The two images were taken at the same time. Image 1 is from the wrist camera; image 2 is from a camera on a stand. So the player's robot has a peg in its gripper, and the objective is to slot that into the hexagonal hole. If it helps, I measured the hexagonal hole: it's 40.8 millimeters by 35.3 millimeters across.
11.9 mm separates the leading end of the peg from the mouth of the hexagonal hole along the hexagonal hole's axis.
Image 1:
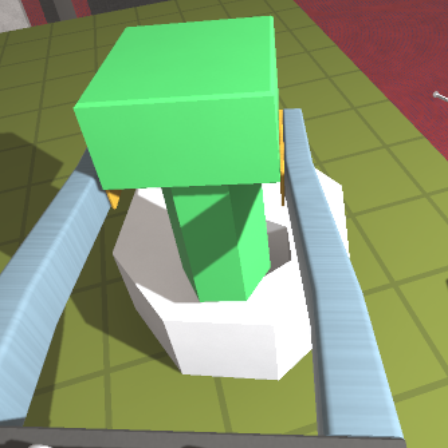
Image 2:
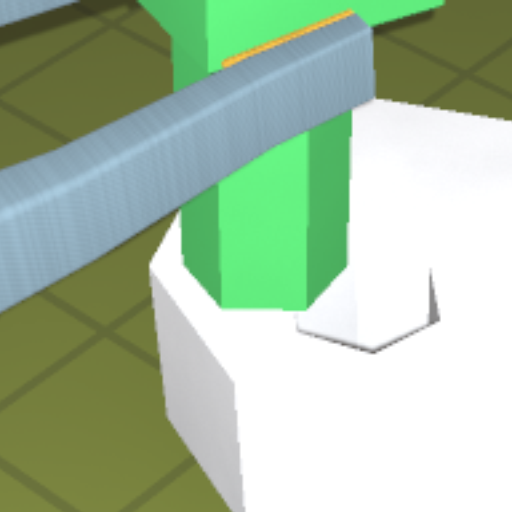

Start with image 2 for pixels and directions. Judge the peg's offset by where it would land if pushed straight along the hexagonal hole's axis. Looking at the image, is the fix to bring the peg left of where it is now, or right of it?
The fix is to bring it right.

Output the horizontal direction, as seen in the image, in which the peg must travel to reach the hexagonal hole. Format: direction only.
right

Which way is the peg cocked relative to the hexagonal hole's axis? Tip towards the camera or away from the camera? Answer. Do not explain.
Towards

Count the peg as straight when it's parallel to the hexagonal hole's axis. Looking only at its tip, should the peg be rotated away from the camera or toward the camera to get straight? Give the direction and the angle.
Away from the camera, 3°

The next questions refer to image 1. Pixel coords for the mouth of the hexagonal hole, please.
(254, 245)

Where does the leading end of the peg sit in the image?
(226, 268)

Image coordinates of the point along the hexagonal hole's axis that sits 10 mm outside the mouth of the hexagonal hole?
(252, 232)

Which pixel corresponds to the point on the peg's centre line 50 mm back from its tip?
(210, 185)

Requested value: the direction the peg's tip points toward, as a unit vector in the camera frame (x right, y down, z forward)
[0.11, 0.82, 0.57]

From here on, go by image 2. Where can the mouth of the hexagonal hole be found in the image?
(364, 298)

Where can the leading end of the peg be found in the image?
(265, 265)

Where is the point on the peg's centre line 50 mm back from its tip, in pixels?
(263, 81)

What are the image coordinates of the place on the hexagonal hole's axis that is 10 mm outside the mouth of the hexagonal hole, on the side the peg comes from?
(364, 267)

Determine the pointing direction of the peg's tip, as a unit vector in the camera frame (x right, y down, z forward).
[-0.03, 0.67, 0.74]

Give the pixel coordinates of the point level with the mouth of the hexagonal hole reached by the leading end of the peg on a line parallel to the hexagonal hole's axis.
(267, 303)

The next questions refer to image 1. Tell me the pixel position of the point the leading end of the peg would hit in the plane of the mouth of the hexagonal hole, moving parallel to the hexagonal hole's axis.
(229, 283)

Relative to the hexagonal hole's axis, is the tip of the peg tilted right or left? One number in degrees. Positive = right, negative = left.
0

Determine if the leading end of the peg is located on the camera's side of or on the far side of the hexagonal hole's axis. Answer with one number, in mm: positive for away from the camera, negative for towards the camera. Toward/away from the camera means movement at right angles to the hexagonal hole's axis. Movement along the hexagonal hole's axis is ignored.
-19
